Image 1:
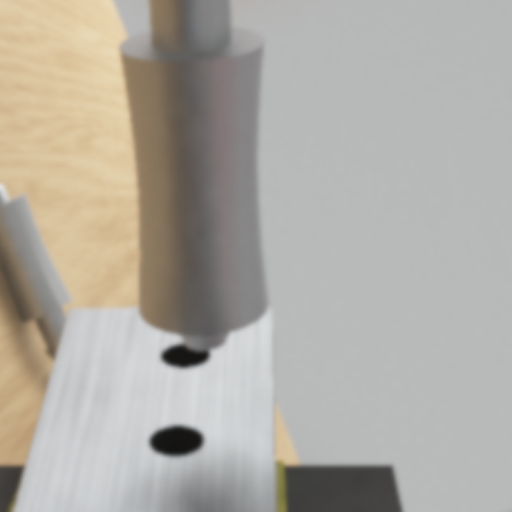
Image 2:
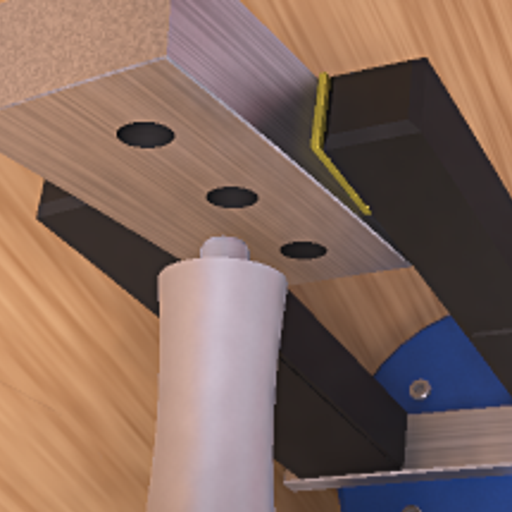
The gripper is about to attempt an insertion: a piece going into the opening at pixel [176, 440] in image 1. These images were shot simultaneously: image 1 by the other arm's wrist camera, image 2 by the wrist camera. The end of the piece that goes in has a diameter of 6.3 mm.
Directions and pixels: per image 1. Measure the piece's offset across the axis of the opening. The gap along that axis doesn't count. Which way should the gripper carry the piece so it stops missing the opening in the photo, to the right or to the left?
It should carry it to the left.

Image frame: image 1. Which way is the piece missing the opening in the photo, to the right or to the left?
It's missing it to the right.

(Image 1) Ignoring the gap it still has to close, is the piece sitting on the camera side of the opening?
No

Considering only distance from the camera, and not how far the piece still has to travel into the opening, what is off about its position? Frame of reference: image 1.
It is too far from the camera

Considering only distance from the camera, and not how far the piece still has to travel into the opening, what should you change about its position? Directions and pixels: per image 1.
Move it closer to the camera
